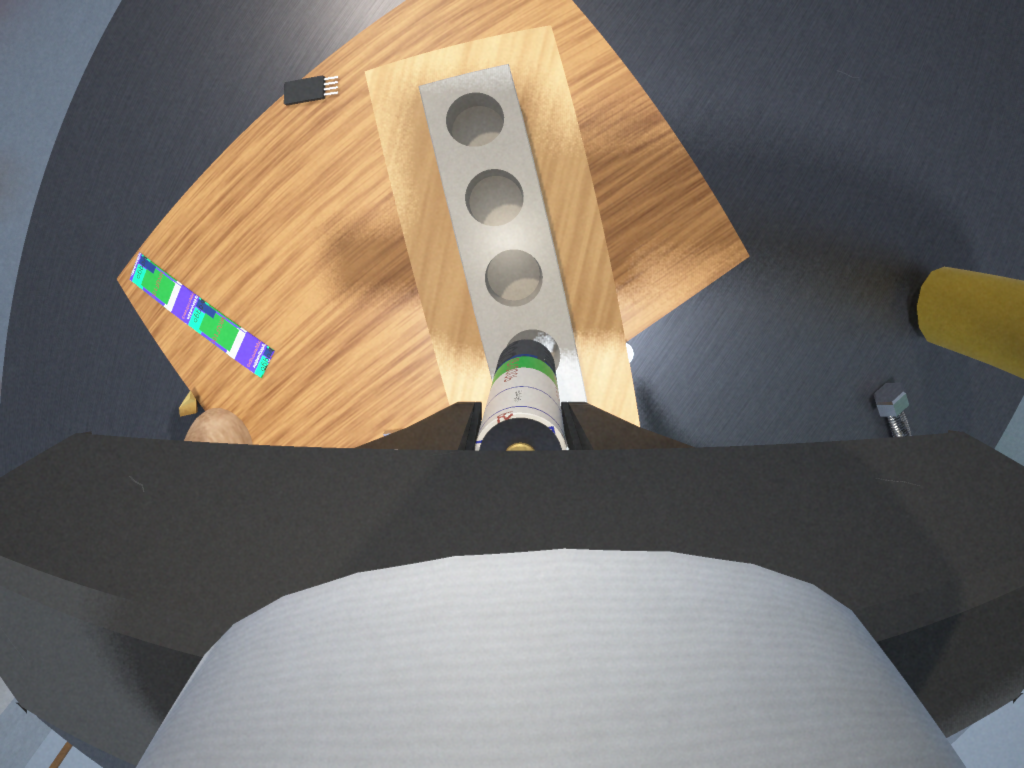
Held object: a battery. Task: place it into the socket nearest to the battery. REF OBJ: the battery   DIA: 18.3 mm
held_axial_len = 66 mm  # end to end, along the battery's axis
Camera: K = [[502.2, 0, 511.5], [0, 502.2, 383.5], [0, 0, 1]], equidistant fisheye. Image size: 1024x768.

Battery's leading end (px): (526, 367)
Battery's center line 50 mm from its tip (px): (522, 427)
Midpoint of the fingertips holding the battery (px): (521, 409)
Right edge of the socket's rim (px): (560, 357)
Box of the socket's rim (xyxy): [504, 329, 560, 383]
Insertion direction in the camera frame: [0.00, -0.28, 0.96]
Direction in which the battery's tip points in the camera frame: [0.04, -0.30, 0.95]

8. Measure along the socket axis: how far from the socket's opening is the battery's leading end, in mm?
Unclear when looking along the axis: roughly 8 to 27 mm. A side view would settle it.
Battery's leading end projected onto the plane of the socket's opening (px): (524, 350)

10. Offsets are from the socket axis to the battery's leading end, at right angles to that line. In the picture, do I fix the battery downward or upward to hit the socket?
Fix it downward in the picture.

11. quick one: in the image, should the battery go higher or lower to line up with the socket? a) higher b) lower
b

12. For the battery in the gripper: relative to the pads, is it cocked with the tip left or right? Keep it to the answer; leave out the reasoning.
Right

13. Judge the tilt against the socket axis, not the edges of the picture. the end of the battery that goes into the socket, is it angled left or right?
right

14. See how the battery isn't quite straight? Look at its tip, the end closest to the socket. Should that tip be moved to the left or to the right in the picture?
Left

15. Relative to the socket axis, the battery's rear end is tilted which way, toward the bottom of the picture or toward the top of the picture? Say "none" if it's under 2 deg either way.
none

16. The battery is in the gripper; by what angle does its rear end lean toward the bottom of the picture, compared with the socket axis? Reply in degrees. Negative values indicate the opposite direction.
1
